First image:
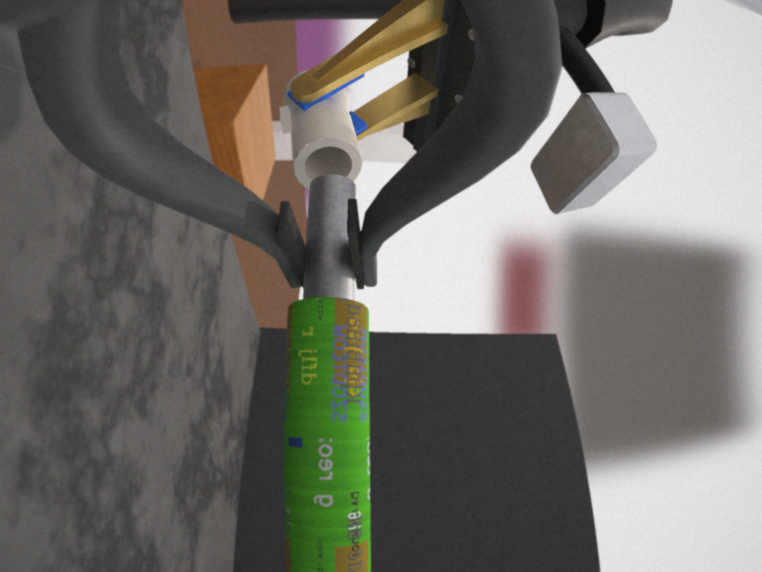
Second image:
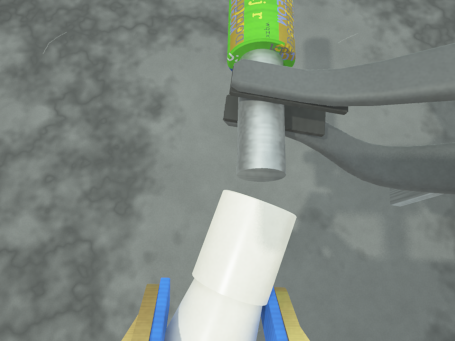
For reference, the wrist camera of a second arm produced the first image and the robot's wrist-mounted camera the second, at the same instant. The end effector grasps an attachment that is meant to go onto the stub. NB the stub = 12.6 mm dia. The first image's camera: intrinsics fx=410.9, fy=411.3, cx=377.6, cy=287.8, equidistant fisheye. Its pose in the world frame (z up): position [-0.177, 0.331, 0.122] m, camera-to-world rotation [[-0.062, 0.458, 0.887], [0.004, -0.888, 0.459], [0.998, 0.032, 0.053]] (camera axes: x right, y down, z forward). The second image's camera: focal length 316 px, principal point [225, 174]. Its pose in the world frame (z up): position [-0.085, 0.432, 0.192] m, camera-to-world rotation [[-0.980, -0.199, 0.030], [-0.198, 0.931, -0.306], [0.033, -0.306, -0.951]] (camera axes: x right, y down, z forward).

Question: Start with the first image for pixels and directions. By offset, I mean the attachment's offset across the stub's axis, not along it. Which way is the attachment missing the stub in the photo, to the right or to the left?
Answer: It's missing it to the left.
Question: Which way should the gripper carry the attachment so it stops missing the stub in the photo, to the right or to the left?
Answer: It should carry it to the right.
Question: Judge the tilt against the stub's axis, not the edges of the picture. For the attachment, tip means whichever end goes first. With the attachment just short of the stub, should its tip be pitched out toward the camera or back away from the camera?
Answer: Back away from the camera
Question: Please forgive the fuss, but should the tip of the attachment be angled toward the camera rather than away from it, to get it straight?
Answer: No
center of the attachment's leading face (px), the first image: [328, 166]
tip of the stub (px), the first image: [332, 187]
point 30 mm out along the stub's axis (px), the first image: [337, 106]
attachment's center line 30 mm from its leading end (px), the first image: [319, 114]
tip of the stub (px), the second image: [261, 175]
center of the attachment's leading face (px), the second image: [259, 203]
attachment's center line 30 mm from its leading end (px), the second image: [218, 317]
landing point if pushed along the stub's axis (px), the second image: [259, 177]
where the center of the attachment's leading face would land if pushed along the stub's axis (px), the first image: [326, 187]
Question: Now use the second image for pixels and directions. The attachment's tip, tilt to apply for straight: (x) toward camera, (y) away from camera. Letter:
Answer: y
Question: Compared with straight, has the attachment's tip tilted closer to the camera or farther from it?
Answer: Closer to the camera.
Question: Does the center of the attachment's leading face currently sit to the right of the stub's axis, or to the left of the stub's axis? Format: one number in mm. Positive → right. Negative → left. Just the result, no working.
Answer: -0.4
